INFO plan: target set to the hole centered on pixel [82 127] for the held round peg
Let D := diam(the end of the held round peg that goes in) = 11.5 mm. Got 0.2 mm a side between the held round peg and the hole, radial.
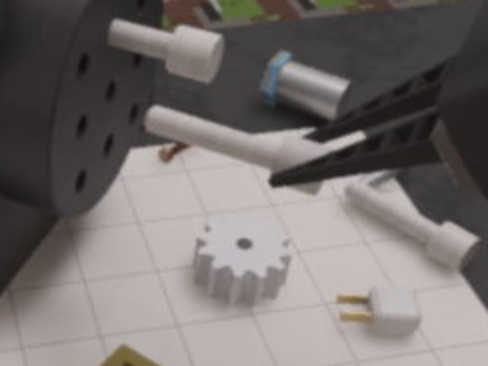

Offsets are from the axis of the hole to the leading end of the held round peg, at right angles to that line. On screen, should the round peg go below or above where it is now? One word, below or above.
below

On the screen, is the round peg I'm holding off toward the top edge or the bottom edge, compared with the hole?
top

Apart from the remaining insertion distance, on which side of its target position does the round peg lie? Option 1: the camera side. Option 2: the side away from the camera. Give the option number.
1

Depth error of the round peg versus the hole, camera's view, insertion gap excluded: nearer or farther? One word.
nearer
